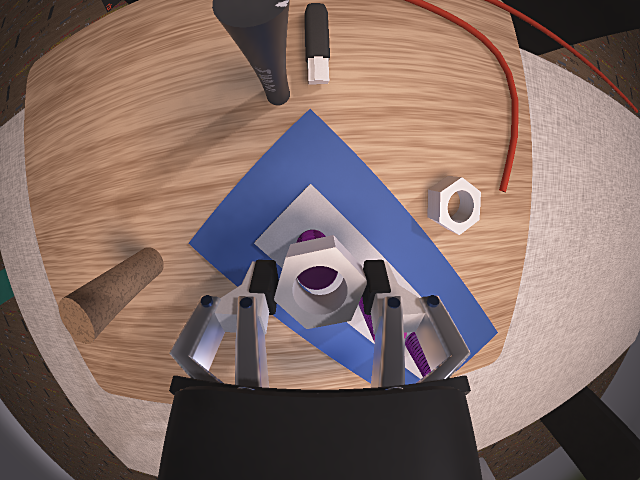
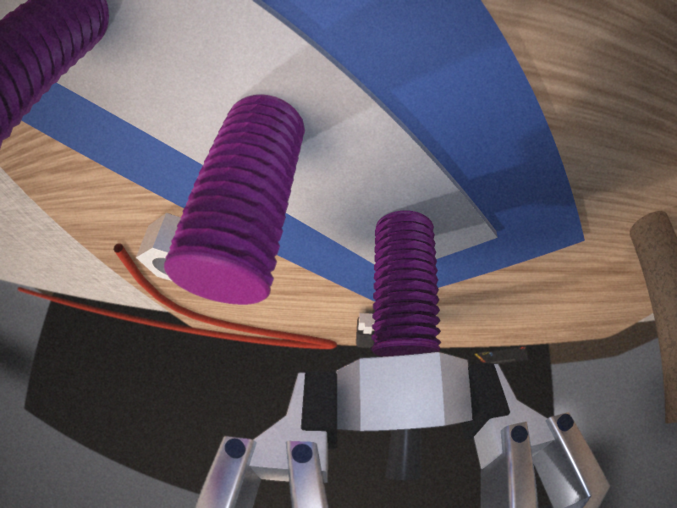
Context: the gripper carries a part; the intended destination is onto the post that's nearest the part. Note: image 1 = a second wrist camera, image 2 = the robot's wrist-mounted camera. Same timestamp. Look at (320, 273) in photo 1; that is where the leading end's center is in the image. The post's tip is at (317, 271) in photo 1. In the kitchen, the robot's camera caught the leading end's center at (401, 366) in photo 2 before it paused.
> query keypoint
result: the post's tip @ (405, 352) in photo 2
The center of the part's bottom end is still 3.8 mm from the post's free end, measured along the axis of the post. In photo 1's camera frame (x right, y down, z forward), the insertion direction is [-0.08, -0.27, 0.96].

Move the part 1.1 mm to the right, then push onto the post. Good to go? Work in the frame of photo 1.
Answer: Not yet. That move goes the wrong way. Swing the part's rear end 4.4° to the right, pivoting on its leading end. Shift the part 1.1 mm to the left. Then guide it straight on.
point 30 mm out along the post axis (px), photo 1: (322, 304)
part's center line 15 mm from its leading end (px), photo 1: (320, 289)
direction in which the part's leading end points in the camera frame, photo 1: [0.00, -0.28, 0.96]
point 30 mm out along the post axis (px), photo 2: (401, 460)
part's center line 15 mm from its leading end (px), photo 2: (404, 419)
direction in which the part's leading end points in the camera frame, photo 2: [0.00, -0.87, 0.50]
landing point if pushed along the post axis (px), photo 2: (401, 353)
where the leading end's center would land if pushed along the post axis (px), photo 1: (319, 270)
